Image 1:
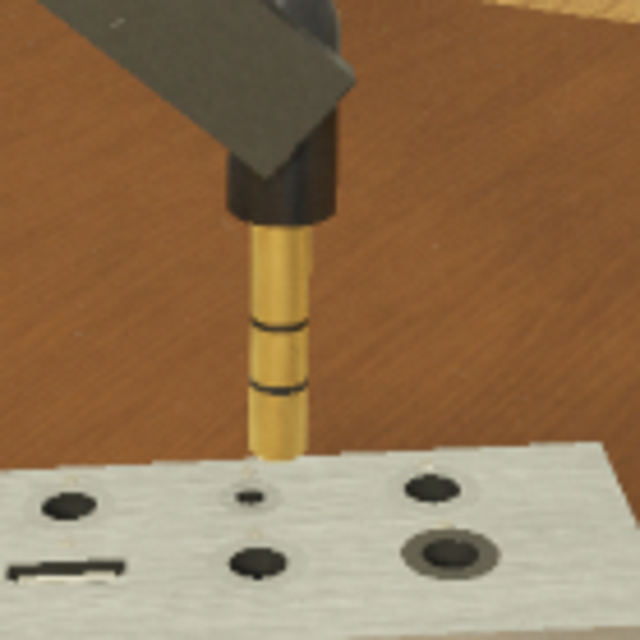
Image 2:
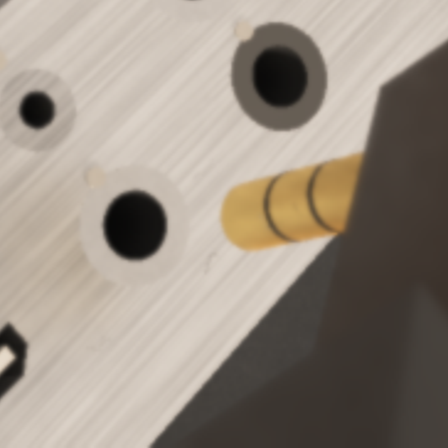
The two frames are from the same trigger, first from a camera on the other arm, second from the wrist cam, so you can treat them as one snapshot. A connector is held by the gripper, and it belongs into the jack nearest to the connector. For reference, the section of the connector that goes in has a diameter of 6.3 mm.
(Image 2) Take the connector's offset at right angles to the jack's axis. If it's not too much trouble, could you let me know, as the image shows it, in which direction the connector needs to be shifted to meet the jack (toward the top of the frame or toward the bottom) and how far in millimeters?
Toward the top of the frame, 1.2 mm
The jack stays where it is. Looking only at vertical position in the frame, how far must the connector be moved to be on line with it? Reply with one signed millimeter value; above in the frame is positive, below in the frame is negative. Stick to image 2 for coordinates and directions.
+1.2 mm
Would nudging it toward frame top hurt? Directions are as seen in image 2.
No
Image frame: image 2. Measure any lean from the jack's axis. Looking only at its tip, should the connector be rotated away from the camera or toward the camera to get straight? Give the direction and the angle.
Away from the camera, 2°
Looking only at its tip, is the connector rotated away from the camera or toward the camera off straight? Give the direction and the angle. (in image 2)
Toward the camera, 2°
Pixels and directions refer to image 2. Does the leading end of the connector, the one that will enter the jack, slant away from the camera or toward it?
toward
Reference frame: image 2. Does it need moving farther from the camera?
No.
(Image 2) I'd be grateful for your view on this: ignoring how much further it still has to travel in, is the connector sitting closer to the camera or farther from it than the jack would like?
farther
